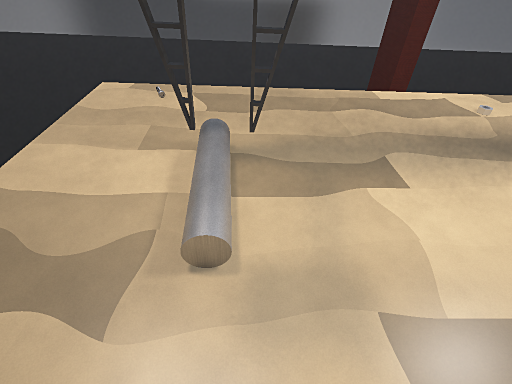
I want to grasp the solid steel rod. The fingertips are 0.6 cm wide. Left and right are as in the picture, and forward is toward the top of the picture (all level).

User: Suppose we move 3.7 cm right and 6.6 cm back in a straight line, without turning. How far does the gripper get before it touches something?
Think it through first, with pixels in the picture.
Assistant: Path of the gripper's tip: (222, 129) to (261, 169)
Height above the table: 2.7 cm to 2.7 cm
After 1.9 cm, a finger hits the solid steel rod at (202, 135).
Answer: About 1.9 cm
